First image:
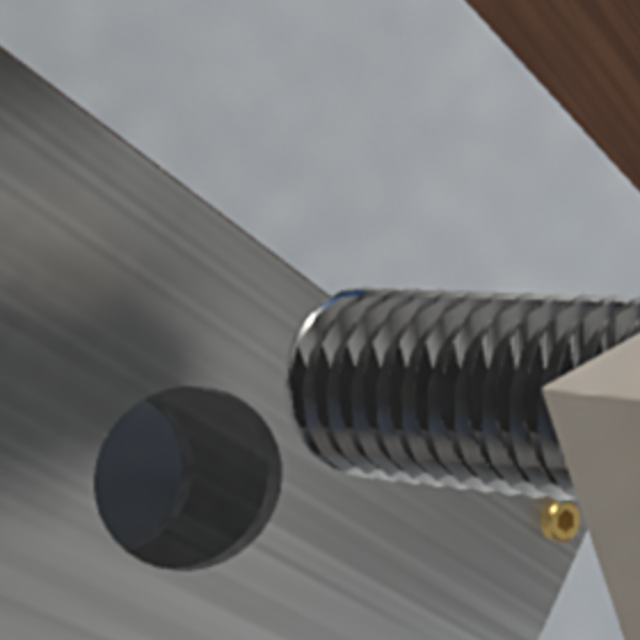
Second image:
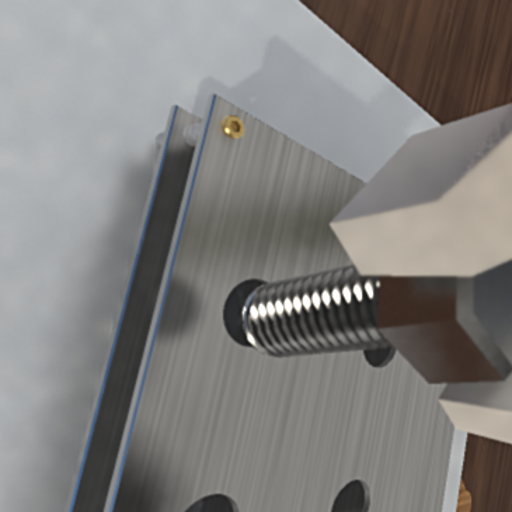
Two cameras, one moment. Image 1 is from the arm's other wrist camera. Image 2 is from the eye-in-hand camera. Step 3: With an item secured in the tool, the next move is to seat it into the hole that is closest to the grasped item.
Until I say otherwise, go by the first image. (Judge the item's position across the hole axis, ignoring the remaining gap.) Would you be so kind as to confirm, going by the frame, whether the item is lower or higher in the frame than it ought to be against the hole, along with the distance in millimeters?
Higher, 9.1 mm
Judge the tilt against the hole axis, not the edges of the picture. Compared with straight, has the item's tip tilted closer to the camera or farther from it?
Closer to the camera.
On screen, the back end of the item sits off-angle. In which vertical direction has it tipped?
Down
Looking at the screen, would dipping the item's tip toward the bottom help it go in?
Yes
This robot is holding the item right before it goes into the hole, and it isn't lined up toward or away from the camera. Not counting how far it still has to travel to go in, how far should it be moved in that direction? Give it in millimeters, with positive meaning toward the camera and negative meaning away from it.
+2.4 mm
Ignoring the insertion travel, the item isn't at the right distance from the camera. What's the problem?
It's too far from the camera.
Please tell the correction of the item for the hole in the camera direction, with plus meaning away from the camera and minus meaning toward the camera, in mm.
-2.4 mm
